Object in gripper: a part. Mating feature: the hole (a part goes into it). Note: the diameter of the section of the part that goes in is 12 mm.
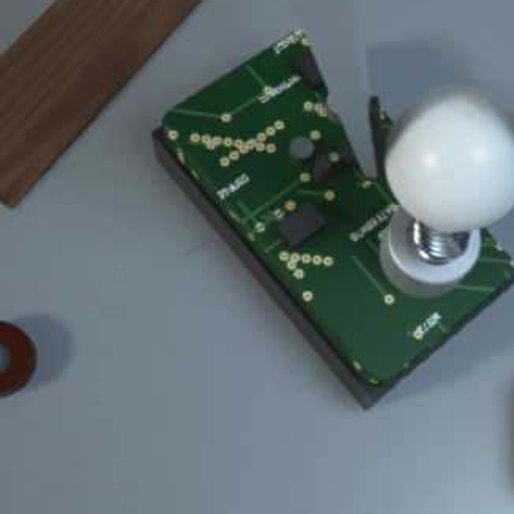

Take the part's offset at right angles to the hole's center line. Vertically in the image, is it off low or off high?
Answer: Low
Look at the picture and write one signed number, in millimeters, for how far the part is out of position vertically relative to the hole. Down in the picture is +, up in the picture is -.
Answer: +2.2 mm
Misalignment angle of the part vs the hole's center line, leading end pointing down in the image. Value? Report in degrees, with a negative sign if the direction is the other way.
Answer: 16
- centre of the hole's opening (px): [435, 237]
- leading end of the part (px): [440, 240]
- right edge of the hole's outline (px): [463, 239]
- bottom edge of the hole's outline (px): [434, 265]
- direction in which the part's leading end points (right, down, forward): [-0.15, 0.57, 0.81]
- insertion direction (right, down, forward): [-0.24, 0.32, 0.92]
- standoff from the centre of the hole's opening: 5.0 mm
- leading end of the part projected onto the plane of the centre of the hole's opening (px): [435, 247]
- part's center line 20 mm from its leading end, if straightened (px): [461, 209]
